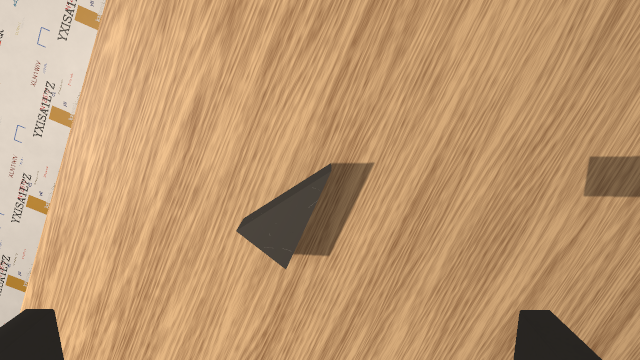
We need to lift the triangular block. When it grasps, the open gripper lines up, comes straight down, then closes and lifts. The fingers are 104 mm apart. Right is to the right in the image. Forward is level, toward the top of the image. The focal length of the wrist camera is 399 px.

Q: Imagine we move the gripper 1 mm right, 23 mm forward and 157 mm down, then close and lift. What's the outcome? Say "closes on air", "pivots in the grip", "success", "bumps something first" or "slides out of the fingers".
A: closes on air

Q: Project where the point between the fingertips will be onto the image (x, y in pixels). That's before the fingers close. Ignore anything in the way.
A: (313, 144)
